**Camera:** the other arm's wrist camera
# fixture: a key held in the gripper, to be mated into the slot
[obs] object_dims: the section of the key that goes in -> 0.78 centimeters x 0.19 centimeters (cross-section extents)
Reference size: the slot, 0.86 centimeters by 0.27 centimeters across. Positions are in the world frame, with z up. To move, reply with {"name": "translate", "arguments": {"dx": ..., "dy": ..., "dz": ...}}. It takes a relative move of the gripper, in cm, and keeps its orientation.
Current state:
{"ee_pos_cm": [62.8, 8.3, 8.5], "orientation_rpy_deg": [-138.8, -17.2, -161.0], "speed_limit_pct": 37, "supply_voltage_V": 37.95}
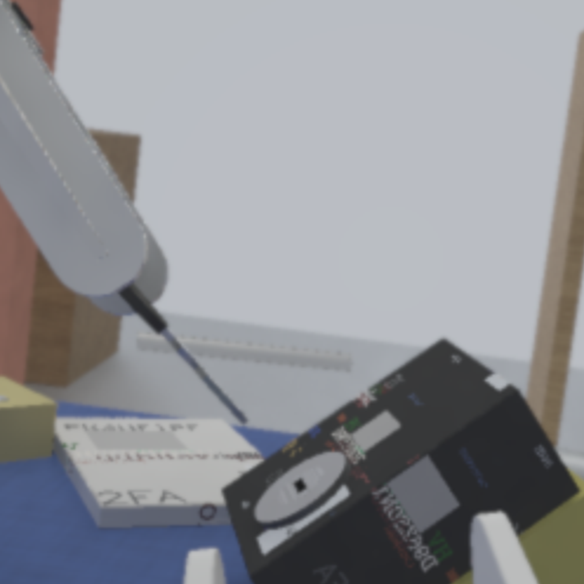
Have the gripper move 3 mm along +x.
{"name": "translate", "arguments": {"dx": 0.3, "dy": 0.0, "dz": 0.0}}
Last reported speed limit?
37%
